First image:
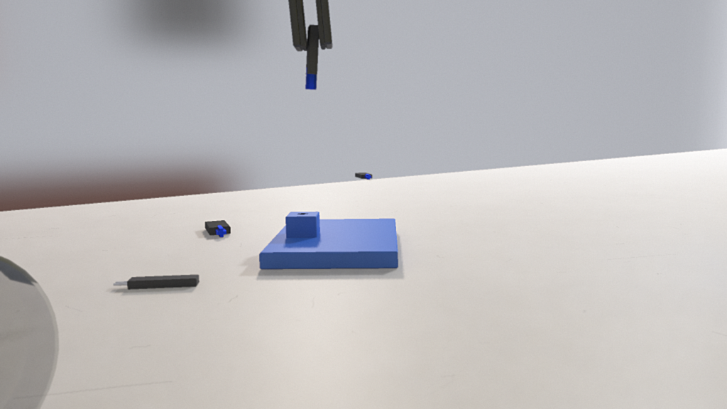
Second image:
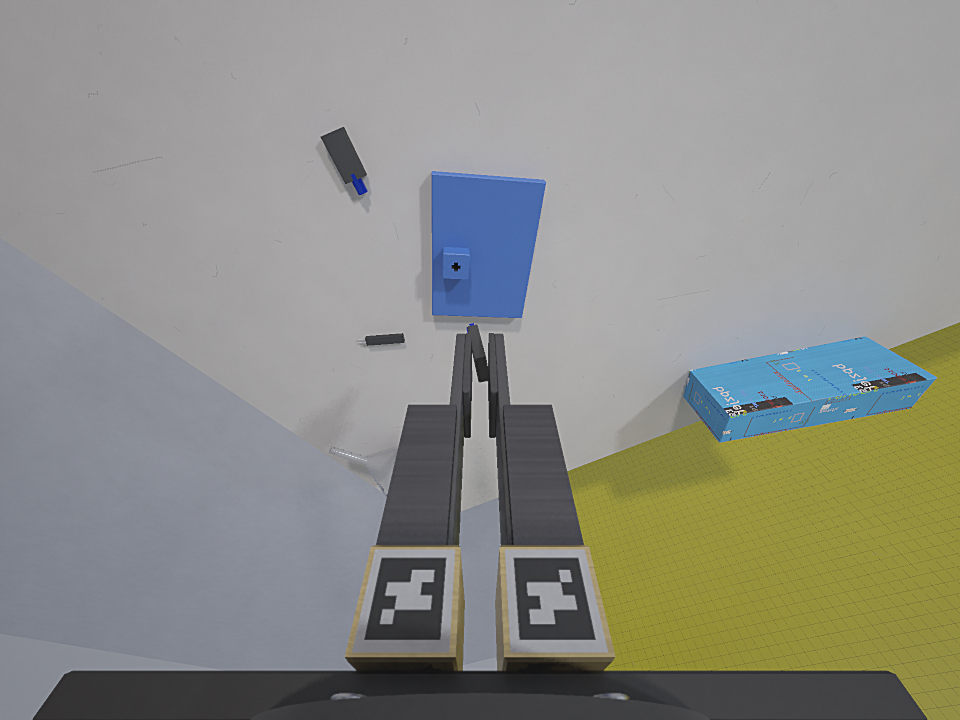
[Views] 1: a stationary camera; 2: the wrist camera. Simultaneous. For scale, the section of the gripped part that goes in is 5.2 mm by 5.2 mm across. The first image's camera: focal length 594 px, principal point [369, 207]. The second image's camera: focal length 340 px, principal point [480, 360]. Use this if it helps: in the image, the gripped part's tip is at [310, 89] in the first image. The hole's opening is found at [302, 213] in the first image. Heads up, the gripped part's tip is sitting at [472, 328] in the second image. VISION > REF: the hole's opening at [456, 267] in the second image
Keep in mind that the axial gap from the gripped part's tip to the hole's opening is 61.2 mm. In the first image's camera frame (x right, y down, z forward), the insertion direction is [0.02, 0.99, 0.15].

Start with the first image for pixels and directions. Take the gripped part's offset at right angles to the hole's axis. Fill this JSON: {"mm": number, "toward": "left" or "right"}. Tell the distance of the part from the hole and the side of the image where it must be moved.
{"mm": 5.9, "toward": "left"}
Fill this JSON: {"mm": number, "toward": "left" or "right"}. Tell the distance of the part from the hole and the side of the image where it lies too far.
{"mm": 5.9, "toward": "right"}
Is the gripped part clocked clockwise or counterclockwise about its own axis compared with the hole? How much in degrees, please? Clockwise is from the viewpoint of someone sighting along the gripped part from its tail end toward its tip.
Hard to tell from this view: somewhere between 4° clockwise and 24° counterclockwise. A closer look or another angle would help.
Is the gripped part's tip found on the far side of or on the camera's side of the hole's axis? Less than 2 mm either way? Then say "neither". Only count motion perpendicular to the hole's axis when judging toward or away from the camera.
Camera's side
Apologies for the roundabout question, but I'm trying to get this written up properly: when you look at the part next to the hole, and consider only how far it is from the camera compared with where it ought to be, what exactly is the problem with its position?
It's too close to the camera
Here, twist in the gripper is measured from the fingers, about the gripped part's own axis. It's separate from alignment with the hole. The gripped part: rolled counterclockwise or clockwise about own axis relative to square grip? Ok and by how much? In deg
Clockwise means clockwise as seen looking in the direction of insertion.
Hard to tell from this view: probably between 2° counterclockwise and 30° counterclockwise. A closer look or another angle would help.
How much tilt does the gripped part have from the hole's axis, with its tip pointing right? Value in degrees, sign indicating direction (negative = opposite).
-4
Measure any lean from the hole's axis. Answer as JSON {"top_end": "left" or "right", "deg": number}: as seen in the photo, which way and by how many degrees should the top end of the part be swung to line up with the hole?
{"top_end": "left", "deg": 4}
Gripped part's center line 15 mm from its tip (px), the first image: [312, 57]
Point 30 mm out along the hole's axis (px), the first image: [300, 154]
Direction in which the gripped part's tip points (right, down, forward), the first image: [-0.06, 0.99, 0.15]
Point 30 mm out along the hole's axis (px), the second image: [456, 290]
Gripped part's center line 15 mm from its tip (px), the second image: [476, 347]
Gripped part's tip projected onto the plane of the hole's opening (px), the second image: [466, 272]
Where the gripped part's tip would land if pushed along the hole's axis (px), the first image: [314, 214]
